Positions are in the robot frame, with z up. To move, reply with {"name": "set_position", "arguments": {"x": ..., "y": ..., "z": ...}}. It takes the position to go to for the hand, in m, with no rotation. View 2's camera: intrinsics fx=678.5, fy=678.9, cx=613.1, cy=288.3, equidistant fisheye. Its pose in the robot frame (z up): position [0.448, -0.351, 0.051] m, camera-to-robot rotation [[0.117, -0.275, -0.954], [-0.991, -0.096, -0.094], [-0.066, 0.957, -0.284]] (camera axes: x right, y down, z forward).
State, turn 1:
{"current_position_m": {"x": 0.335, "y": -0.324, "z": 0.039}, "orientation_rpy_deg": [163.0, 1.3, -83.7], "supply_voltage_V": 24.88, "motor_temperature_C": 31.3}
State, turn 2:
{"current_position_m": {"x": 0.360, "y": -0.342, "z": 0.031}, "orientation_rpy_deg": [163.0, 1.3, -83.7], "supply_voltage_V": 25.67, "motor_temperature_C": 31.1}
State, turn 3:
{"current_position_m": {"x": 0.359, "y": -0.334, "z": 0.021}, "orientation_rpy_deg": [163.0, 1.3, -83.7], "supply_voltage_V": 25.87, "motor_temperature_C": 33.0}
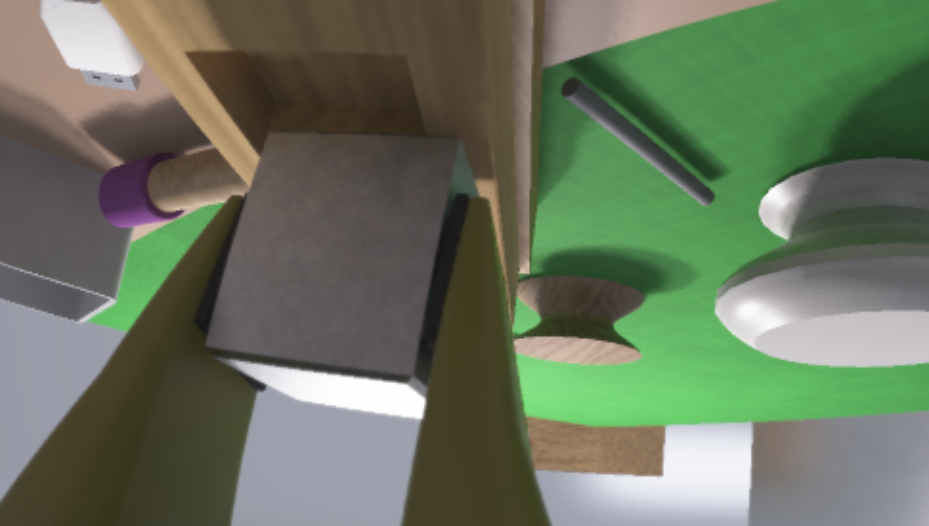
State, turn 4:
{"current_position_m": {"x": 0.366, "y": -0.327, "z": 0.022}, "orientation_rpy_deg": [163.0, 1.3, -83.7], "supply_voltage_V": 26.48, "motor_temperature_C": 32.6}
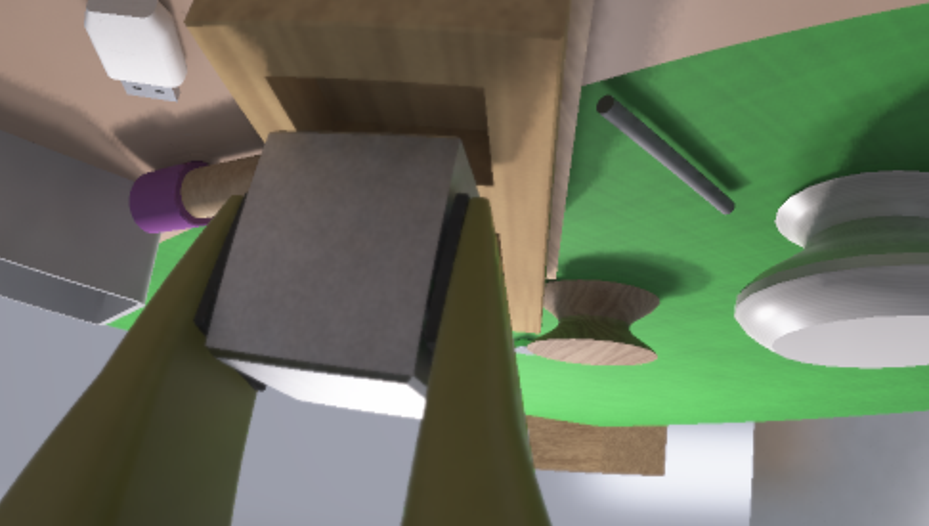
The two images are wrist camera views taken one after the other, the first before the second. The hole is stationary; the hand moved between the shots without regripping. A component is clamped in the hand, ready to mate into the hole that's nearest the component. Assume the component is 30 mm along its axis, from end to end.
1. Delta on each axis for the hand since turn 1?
{"x": 0.031, "y": -0.003, "z": -0.017}
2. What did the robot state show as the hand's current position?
{"x": 0.366, "y": -0.327, "z": 0.022}
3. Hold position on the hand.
{"name": "set_position", "arguments": {"x": 0.366, "y": -0.327, "z": 0.022}}
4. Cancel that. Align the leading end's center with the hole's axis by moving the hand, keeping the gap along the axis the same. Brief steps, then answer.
Now at {"x": 0.366, "y": -0.327, "z": 0.022}
Move by {"x": 0.005, "y": 0.000, "z": 0.000}
x: 0.366 + 0.005 = 0.371
y: -0.327 + 0.000 = -0.327
z: 0.022 + 0.000 = 0.022
Final answer: {"name": "set_position", "arguments": {"x": 0.371, "y": -0.327, "z": 0.022}}
